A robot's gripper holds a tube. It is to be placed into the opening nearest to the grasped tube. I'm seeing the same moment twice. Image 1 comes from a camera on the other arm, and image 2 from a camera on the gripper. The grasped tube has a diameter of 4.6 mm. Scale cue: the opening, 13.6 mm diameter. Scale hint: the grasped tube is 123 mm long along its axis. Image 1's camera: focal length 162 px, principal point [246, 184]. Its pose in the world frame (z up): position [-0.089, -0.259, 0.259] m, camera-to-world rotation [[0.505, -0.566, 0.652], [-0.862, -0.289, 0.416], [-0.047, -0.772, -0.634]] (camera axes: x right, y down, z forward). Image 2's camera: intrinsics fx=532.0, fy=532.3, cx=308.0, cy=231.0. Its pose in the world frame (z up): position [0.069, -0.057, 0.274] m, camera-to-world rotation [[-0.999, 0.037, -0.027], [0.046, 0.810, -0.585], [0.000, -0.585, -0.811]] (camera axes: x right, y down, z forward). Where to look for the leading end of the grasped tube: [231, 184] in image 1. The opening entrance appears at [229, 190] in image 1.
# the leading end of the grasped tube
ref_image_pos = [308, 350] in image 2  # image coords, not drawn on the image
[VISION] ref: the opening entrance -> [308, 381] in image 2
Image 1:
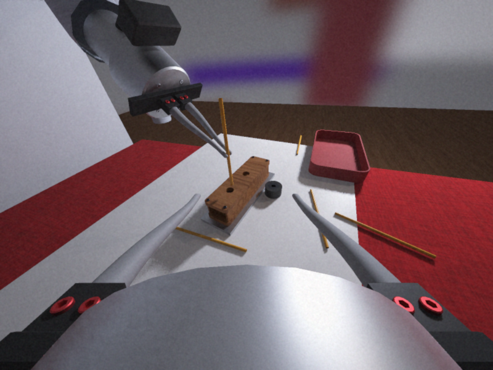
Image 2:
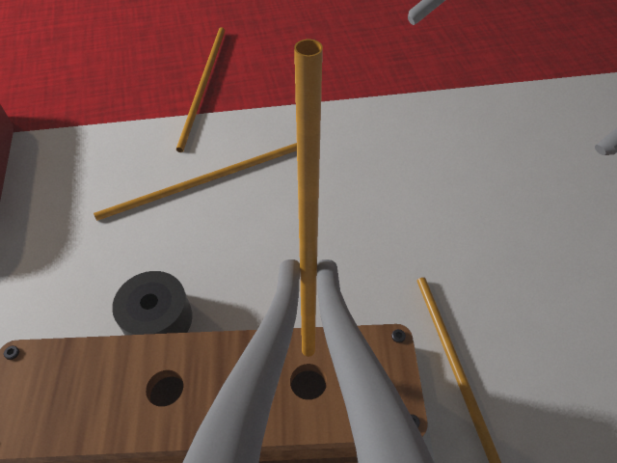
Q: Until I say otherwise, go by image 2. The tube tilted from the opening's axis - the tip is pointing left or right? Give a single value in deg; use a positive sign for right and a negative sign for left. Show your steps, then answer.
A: Tip at [308, 350]
50 mm back along its center line: [308, 276]
If it were straight, that would be at [308, 276]
The difference has a component of 0.0 px left
At about 3.63 px/mm, that's 0.0 / 3.63 = 0.0 mm
Its top leans asin(0.0 / 50) = 0° that way
Answer: 0
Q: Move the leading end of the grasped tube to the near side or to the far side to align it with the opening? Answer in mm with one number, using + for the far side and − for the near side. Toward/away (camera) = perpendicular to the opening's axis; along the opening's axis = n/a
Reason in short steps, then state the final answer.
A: Image 2: tip at [308, 350], opening at [308, 381]
Image 1: tip at [231, 184], opening at [229, 190]
Let g be the gap along the axis, d the offset away from image 2's camera, and s the offset to the right in image 2
s ≈ 0.0 mm
In image 2 it looks 10.5 mm out along the axis: 0.34 g + 0.94 d = 10.5
In image 1 it looks 7.8 mm out along the axis: 0.76 g - 0.44 d - 0.47 s = 7.8
Solving: g = 13.8 mm, d = 6.2 mm
Answer: -6.2
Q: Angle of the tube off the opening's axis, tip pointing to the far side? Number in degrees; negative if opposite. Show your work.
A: If it were straight, the tube would be seen about 23° from end-on
It's seen about 23° from end-on
Its top leans 23 - 23 = 0°
Answer: 0
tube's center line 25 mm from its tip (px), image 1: [230, 171]
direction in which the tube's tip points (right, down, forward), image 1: [0.05, 0.77, 0.63]
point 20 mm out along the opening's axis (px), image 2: [308, 360]
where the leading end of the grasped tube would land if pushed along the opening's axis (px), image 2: [308, 365]
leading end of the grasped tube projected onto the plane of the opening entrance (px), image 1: [232, 191]
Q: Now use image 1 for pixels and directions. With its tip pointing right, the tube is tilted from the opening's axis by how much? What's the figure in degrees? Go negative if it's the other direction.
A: 0
